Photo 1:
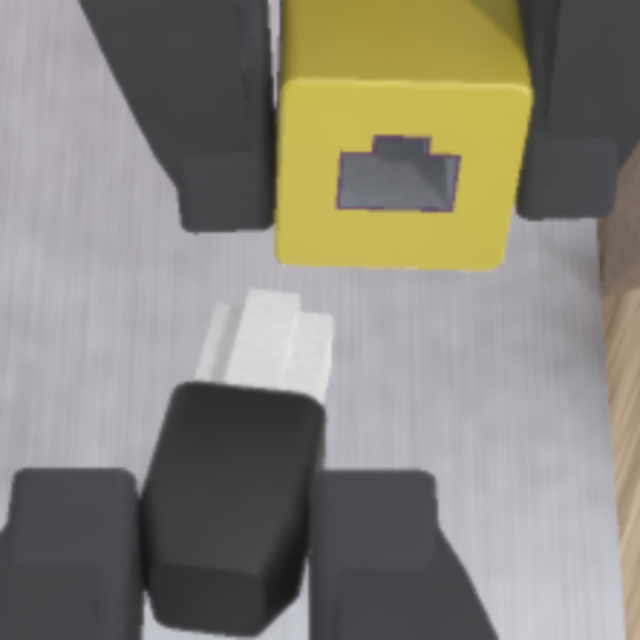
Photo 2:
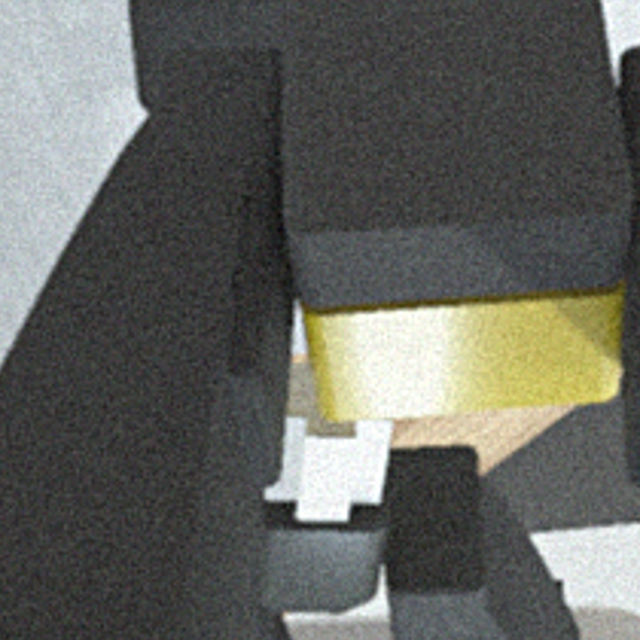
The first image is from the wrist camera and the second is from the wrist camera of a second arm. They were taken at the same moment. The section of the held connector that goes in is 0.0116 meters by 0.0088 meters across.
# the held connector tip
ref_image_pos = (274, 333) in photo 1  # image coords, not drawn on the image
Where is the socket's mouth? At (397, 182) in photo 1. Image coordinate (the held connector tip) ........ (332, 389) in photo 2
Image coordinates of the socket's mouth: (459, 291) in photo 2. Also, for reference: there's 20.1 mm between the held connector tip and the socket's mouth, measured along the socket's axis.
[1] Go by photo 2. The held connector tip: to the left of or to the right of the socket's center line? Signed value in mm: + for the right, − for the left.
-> -12.5
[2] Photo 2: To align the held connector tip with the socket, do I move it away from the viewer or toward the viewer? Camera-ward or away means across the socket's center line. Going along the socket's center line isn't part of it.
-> Toward
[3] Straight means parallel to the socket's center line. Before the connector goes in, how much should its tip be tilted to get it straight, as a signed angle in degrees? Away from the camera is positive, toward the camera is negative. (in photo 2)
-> -3°
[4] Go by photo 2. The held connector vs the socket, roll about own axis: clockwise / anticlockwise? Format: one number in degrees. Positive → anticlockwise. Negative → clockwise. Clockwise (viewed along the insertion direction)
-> 2
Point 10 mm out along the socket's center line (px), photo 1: (401, 244)
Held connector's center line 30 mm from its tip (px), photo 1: (220, 548)
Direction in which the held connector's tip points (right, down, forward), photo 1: [0.17, -0.72, 0.67]
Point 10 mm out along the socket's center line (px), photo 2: (462, 352)
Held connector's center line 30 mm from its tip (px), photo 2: (313, 549)
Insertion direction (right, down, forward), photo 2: [-0.03, -0.63, -0.78]
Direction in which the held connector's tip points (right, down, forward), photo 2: [0.12, -0.68, -0.72]
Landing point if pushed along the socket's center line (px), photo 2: (313, 270)
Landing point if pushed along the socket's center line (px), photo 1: (276, 203)
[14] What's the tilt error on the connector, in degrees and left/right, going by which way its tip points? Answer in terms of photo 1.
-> 9° right
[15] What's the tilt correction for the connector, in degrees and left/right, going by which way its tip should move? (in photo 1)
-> 9° left
